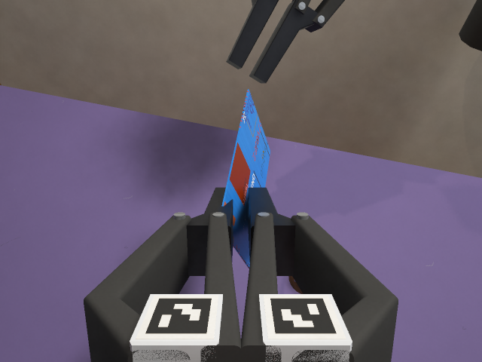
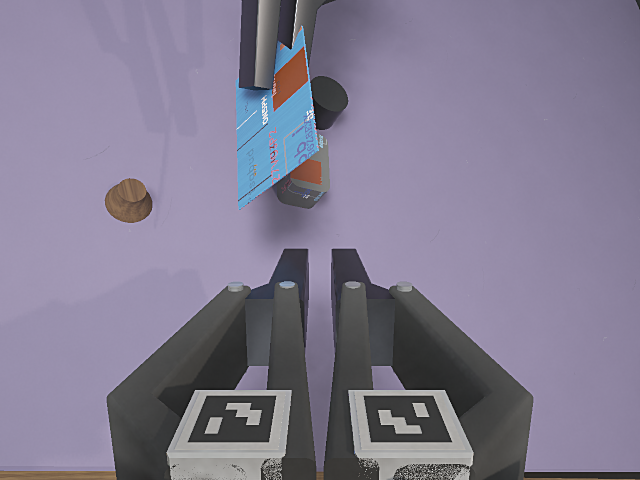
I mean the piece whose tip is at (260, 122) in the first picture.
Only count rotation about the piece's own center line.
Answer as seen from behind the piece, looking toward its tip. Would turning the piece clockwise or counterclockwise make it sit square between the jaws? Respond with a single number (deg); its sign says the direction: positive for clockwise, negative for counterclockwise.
17

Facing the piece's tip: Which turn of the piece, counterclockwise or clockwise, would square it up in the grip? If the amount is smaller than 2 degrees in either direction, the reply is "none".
Counterclockwise

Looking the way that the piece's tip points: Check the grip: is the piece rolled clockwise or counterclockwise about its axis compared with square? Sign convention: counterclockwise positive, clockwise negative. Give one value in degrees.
17
